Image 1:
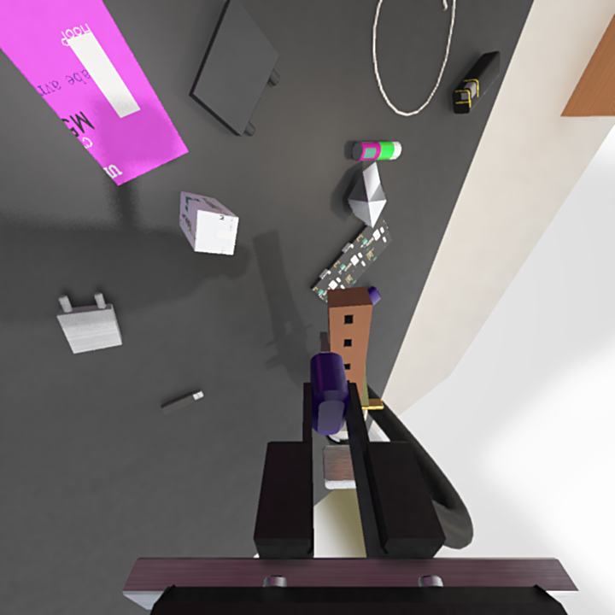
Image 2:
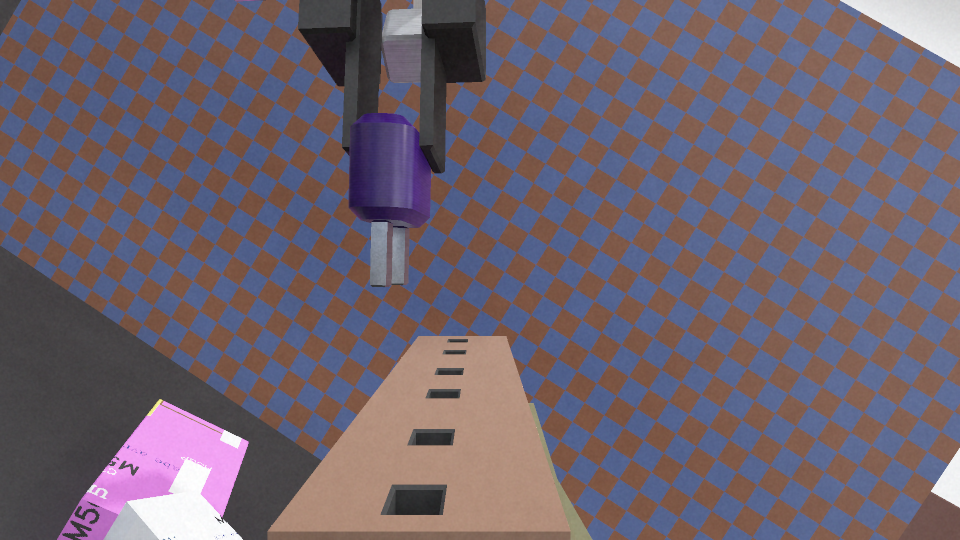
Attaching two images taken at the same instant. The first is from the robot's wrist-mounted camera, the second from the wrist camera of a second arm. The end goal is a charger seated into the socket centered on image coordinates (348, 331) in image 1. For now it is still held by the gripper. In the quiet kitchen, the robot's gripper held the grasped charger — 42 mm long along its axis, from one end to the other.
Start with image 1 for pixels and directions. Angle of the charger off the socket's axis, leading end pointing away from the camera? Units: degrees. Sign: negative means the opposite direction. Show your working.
If it were straight, the charger would be seen about 50° from end-on
It's seen about 49° from end-on
Its rear end leans 50 - 49 = 1° closer to the camera, so its leading end points farther from the camera
Final answer: 1
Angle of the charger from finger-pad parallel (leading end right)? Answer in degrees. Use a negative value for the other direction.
-2
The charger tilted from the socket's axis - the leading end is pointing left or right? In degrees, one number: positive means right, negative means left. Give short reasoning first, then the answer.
Leading end at (322, 348)
30 mm back along its center line: (327, 394)
If it were straight, that would be at (325, 395)
The difference has a component of 1.5 px right
At about 2.03 px/mm, that's 1.5 / 2.03 = 0.7 mm
Its rear end leans asin(0.7 / 30) = 1° that way, so its leading end points left
Final answer: -1
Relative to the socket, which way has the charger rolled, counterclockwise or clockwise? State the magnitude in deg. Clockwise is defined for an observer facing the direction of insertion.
5° clockwise
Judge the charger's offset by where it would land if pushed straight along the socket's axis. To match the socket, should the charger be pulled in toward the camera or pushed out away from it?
Pushed out
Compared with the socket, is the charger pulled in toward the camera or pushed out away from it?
Pulled in
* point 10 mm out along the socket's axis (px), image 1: (350, 343)
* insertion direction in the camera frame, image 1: [-0.01, -0.64, 0.77]
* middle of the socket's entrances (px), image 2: (456, 346)
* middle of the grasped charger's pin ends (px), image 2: (390, 285)
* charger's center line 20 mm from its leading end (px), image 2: (392, 210)
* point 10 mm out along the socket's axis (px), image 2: (456, 307)
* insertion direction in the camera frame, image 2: [0.00, 1.00, 0.02]
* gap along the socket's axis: 15.5 mm
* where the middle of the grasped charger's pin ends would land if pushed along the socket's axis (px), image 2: (390, 344)
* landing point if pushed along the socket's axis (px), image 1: (320, 329)
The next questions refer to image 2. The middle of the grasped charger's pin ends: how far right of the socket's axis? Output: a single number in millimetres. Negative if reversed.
-17.2
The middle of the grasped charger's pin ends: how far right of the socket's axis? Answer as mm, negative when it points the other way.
-17.2
